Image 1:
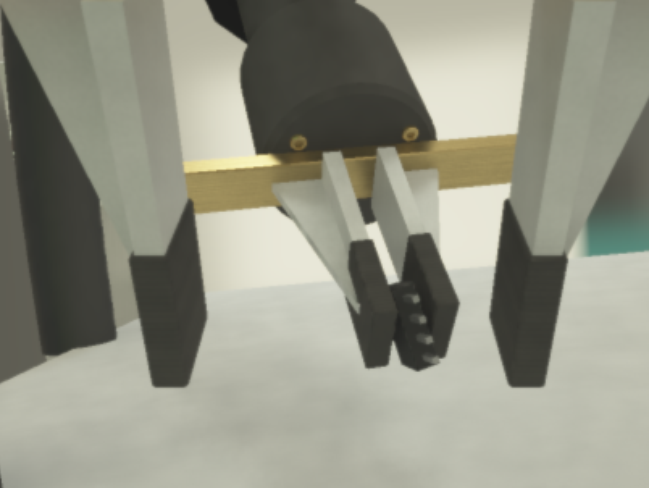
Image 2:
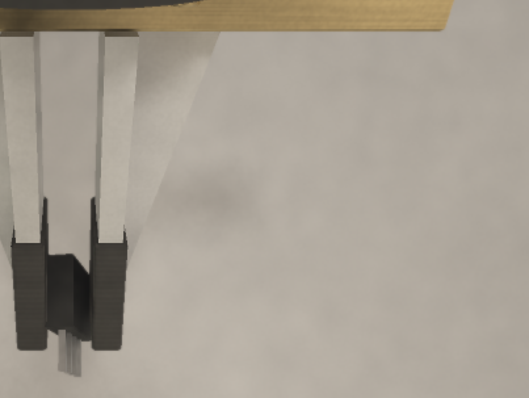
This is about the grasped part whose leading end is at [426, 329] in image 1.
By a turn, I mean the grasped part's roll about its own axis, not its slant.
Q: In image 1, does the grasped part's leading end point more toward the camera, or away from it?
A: toward
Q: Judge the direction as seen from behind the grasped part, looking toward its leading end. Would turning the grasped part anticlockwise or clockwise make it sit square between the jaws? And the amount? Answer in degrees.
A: anticlockwise, 13°
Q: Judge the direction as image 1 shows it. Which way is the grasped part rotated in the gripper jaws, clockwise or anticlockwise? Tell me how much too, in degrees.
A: anticlockwise, 13°
